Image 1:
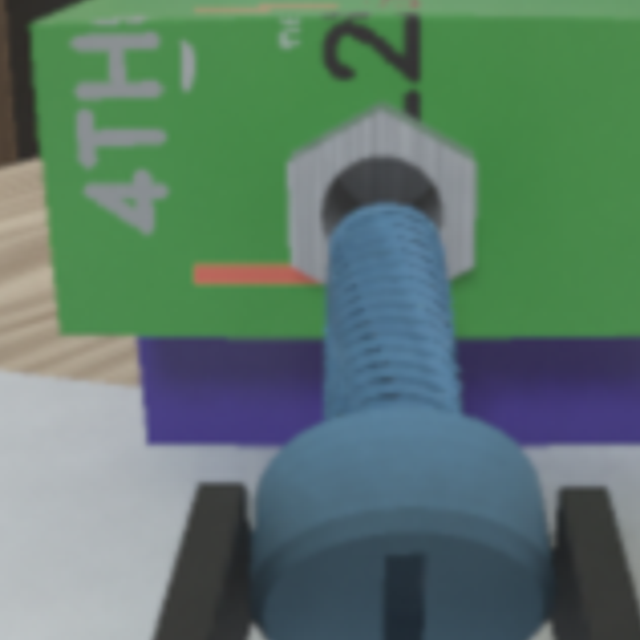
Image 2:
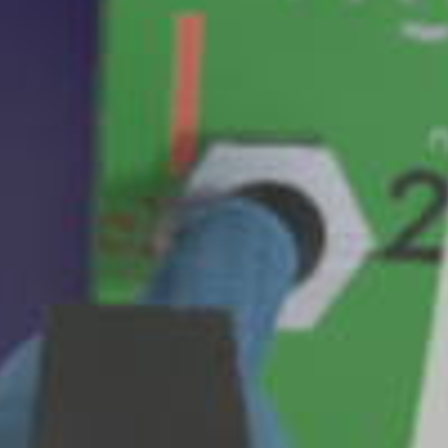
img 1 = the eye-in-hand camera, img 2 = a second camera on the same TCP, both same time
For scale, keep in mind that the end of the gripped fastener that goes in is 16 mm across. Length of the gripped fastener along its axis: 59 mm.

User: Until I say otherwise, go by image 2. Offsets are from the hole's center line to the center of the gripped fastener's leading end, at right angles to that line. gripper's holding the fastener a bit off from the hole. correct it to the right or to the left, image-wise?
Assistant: to the right
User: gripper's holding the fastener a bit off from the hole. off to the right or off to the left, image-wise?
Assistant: to the left
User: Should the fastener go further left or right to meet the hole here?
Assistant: right
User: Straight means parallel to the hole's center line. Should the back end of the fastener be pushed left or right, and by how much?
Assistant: Right, 18.3°
